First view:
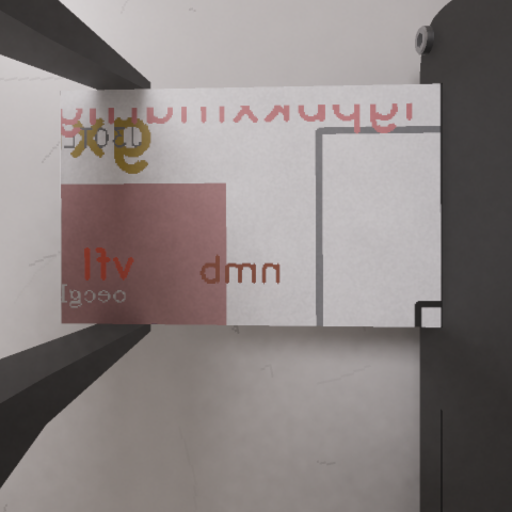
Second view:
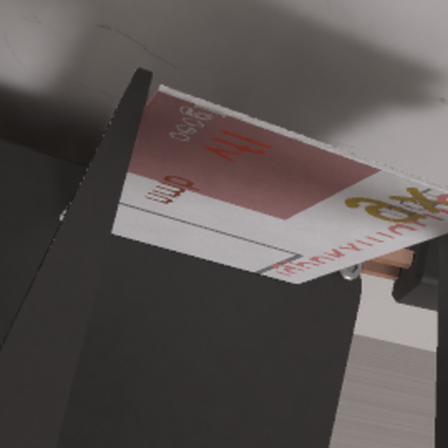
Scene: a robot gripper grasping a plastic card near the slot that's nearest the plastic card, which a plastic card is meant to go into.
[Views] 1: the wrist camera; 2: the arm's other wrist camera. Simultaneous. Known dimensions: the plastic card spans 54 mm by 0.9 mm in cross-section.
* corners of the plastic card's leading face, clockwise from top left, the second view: [67, 217], [292, 279], [291, 282], [66, 221]
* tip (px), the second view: [186, 251]
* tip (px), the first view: [440, 205]
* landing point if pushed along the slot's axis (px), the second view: [185, 252]
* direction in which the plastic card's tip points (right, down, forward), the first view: [1.00, 0.00, -0.06]

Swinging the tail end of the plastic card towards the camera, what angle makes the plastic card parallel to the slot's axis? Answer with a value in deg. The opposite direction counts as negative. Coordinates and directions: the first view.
3
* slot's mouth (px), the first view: [441, 205]
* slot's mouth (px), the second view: [186, 252]
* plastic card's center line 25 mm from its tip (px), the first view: [326, 206]
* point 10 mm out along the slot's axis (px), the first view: [396, 205]
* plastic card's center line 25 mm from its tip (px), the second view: [219, 232]

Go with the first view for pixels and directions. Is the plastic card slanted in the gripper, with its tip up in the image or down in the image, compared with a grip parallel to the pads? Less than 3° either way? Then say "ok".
ok
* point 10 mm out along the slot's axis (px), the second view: [198, 247]
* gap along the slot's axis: 0 mm
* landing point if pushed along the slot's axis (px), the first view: [441, 205]

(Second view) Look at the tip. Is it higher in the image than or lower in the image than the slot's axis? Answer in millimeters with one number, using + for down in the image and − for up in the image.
0
